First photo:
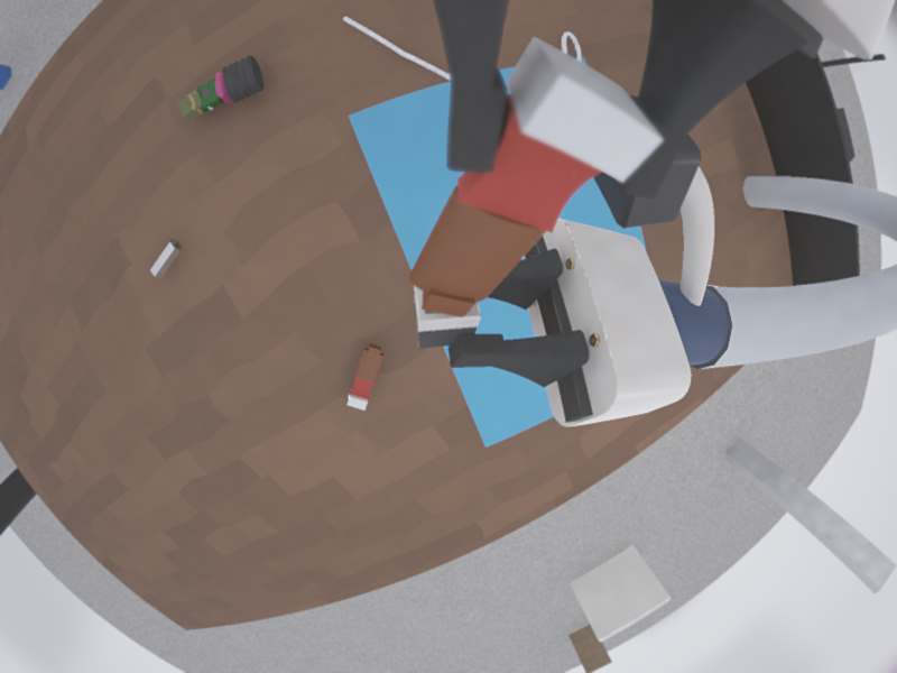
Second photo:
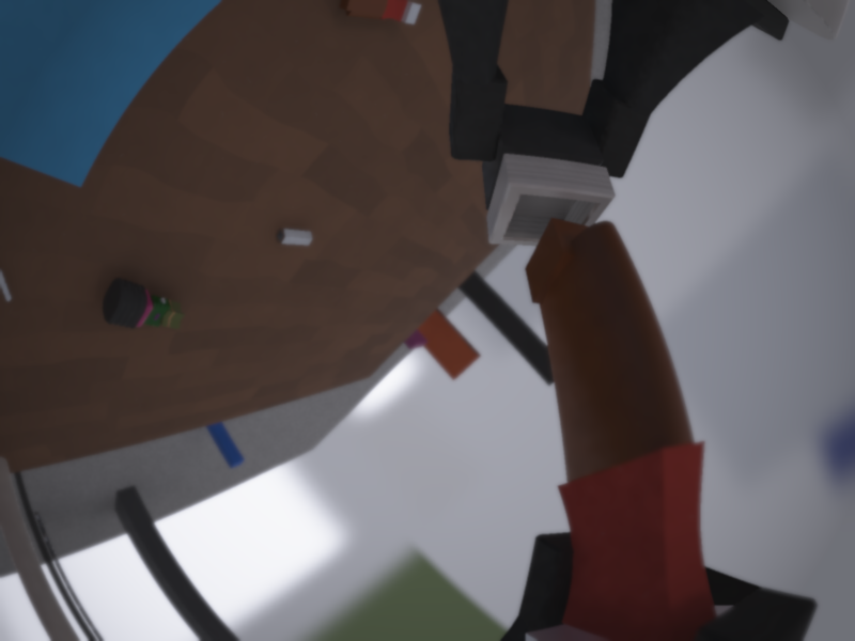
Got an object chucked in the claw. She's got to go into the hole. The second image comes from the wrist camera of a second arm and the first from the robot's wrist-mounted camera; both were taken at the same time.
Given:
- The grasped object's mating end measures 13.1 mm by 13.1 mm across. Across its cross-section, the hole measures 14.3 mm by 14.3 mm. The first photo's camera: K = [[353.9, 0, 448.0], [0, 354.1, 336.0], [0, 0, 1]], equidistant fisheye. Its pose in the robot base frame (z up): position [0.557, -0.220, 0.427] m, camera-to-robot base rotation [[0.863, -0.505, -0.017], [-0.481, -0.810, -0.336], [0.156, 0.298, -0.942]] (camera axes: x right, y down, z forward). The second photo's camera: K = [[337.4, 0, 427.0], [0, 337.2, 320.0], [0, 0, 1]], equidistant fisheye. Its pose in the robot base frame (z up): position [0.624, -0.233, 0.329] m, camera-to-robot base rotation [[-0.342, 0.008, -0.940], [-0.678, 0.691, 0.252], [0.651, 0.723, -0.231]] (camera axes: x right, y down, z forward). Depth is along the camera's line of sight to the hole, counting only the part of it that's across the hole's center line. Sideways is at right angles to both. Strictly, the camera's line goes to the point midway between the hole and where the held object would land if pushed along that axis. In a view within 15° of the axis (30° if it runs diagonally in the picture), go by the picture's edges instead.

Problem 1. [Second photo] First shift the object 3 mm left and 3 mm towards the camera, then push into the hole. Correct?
No. Tilt the object's back end 7° left and 16° away from the camera, pivoting on its tip. Turn it 8° counterclockwise, as seen from its back end. Then make that move, and guide it straight in.
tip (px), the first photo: (442, 296)
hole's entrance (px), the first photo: (446, 292)
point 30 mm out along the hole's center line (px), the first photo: (454, 231)
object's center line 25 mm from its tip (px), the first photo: (477, 245)
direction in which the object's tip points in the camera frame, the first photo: [-0.36, 0.41, 0.83]
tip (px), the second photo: (567, 248)
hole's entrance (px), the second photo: (548, 222)
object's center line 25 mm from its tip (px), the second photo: (603, 368)
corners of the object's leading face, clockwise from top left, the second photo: (551, 217), (608, 231), (579, 274), (526, 265)
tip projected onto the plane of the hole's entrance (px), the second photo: (563, 229)
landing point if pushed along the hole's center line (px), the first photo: (441, 302)
